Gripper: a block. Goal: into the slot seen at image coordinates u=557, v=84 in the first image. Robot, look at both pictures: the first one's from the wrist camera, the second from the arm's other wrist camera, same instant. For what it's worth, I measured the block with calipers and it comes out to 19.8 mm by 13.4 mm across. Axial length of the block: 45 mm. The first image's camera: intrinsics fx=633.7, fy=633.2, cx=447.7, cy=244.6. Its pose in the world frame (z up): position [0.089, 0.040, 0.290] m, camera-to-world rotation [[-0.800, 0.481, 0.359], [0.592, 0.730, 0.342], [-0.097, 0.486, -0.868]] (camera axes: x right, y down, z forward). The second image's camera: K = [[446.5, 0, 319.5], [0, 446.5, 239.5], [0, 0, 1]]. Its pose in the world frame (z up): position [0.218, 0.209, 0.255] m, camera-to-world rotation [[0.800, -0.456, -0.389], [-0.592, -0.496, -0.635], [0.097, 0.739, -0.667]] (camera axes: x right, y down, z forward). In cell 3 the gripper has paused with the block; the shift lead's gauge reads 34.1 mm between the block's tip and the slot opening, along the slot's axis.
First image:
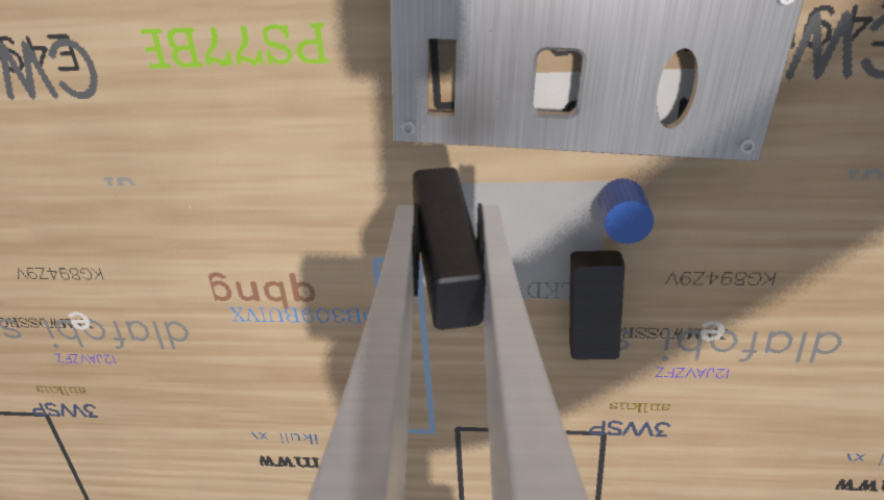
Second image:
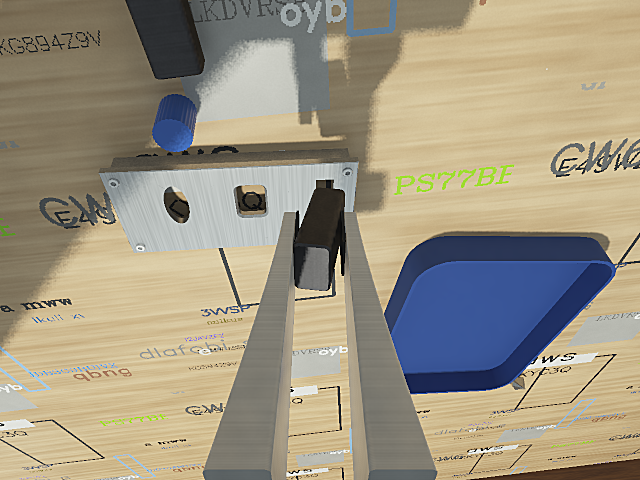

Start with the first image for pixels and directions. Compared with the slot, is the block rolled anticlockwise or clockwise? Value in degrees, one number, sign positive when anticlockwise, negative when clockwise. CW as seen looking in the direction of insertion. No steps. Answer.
1

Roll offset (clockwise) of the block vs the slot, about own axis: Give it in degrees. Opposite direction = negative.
-1

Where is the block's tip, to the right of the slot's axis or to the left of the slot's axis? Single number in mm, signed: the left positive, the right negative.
35

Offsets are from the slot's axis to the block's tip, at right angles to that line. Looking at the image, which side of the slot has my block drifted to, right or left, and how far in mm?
Left, 35 mm

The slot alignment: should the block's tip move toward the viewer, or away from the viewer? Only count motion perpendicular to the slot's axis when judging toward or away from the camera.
toward

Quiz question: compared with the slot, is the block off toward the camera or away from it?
Away from it

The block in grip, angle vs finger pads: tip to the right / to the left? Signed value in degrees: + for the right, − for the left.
-9

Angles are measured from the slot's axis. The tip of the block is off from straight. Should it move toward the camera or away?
away

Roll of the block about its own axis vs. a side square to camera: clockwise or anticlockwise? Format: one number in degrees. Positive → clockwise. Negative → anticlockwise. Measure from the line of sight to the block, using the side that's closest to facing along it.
9
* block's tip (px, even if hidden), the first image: [434, 192]
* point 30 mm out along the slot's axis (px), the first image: [563, 112]
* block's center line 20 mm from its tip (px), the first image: [445, 238]
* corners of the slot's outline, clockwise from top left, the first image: [538, 50], [584, 52], [576, 116], [532, 114]
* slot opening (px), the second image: [251, 201]
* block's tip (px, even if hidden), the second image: [329, 208]
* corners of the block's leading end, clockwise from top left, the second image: [315, 188], [343, 190], [342, 227], [315, 225]
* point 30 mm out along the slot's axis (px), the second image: [251, 245]
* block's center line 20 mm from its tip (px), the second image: [322, 232]
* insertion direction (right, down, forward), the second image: [-0.10, -0.74, 0.67]
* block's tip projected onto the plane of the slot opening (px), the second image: [321, 159]
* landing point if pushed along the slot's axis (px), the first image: [446, 152]
